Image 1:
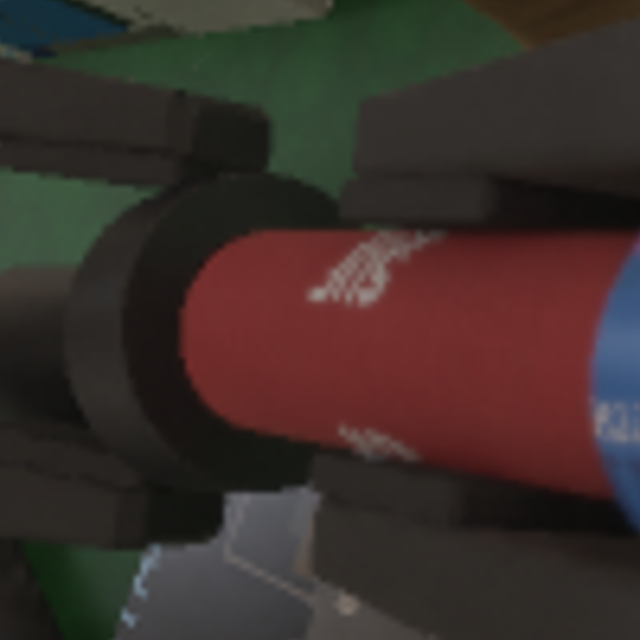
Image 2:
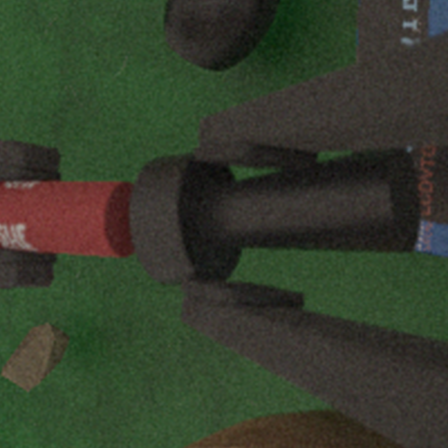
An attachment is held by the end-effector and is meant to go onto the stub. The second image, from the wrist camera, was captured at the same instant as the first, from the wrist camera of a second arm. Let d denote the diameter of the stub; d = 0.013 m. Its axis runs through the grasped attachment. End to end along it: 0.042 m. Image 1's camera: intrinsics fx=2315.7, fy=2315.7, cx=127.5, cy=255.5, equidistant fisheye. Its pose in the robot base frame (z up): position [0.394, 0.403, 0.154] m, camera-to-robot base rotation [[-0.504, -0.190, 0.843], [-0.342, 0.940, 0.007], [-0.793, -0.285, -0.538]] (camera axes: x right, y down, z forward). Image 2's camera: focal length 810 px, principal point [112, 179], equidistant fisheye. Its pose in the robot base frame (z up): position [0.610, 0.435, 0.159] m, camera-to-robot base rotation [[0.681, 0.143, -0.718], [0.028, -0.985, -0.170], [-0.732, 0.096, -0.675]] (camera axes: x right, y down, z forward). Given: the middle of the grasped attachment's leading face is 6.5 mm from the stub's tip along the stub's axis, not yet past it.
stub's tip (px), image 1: [273, 331]
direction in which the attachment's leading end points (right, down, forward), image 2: [-0.80, 0.11, 0.60]
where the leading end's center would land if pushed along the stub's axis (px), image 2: [133, 220]
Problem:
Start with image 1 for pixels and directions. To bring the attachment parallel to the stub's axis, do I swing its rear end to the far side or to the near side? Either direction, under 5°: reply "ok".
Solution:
ok
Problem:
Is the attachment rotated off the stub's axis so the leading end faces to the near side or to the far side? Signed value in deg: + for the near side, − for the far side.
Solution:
-2
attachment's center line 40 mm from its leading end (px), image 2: [395, 198]
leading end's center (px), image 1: [265, 331]
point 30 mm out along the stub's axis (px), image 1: [108, 314]
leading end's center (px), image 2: [166, 221]
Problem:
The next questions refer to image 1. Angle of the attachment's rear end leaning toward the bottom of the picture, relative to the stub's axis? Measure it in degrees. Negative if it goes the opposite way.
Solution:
6
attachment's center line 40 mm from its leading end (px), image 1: [43, 358]
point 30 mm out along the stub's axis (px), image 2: [289, 224]
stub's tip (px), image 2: [126, 219]
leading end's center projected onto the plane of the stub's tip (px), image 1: [307, 335]
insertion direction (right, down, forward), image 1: [0.36, 0.01, -0.93]
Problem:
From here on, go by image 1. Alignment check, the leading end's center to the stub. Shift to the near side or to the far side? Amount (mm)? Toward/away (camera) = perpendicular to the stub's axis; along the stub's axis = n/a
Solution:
near side, 2.4 mm
